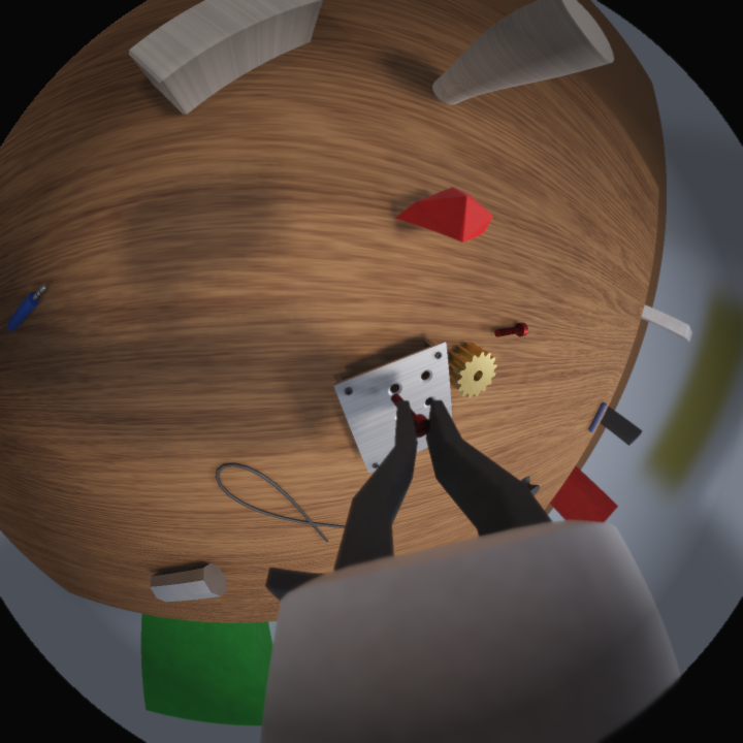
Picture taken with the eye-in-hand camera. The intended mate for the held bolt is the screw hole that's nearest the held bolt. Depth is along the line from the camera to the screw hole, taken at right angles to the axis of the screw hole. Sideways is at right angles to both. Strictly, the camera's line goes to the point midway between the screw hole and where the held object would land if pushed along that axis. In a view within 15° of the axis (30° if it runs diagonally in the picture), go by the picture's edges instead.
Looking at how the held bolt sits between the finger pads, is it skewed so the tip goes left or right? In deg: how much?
21° left
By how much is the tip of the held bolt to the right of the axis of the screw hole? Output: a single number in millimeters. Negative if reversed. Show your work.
Tip at (395, 397), screw hole at (395, 389)
Gap along the axis ≈ 4.9 mm
Pushed straight in, it lands at (391, 392)
Its miss has a component of 5.3 px left
Scale that way ≈ 1.98 px/mm
Offset = 5.3 / 1.98 = 2.7 mm
=> -2.7
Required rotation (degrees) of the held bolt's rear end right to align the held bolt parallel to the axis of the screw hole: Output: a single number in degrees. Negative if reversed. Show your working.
Tip at (395, 397)
20 mm back along its center line: (414, 420)
If it were straight, that would be at (412, 421)
The difference has a component of 1.6 px right
At about 2.31 px/mm, that's 1.6 / 2.31 = 0.7 mm
Its rear end leans asin(0.7 / 20) = 2° that way, so its tip points left
=> -2
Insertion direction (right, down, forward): [-0.32, -0.44, 0.84]
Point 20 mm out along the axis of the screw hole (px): (412, 411)
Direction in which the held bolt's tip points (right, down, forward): [-0.35, -0.42, 0.83]
